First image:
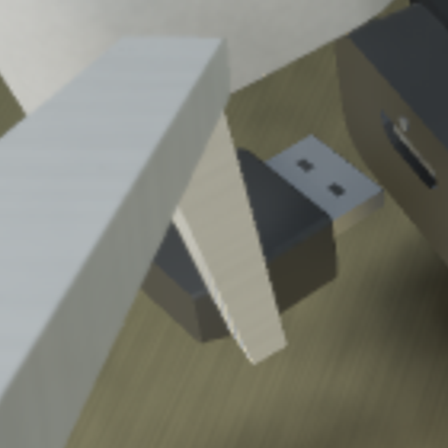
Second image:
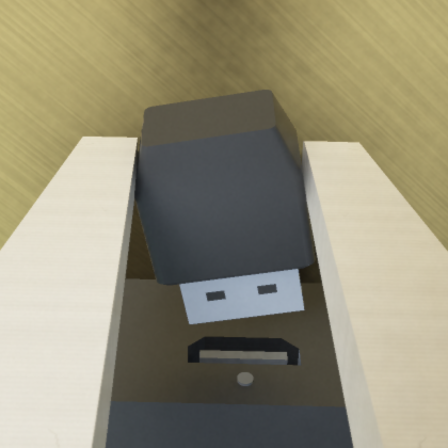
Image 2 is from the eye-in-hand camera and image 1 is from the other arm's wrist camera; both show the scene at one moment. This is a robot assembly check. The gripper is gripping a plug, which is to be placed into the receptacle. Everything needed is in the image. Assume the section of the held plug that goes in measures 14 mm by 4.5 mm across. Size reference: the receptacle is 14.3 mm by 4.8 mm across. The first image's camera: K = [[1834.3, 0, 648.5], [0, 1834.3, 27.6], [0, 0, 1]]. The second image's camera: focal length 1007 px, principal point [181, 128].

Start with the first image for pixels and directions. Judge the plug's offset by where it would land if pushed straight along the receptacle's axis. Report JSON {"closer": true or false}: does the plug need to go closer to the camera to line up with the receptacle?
{"closer": false}
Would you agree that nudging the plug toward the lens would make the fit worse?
Yes
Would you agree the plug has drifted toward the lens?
Yes
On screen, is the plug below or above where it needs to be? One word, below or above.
above
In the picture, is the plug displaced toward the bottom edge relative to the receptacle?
No
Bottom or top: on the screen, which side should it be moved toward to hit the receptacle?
bottom
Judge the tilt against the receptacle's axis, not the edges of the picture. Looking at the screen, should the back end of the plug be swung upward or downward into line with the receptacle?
upward
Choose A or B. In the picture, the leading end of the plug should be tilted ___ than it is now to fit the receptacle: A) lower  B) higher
A
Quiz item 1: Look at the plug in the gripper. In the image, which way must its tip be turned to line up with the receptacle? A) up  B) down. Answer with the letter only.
B
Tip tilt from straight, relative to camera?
9° away from the camera.
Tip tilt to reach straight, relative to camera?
9° toward the camera.
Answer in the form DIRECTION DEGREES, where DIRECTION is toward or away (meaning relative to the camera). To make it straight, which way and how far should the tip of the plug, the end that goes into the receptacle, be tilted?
toward 9
